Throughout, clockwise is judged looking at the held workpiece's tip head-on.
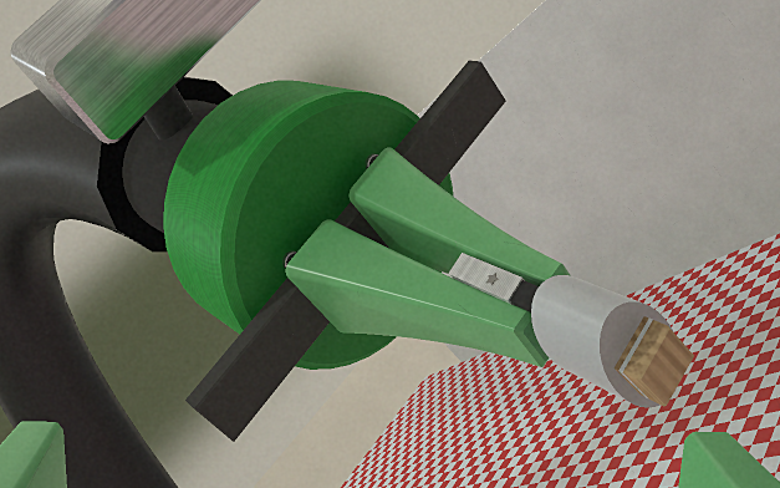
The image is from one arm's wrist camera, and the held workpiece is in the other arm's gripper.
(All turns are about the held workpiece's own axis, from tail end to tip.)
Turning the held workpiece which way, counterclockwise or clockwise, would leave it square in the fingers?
Clockwise
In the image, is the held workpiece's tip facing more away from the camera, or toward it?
Toward
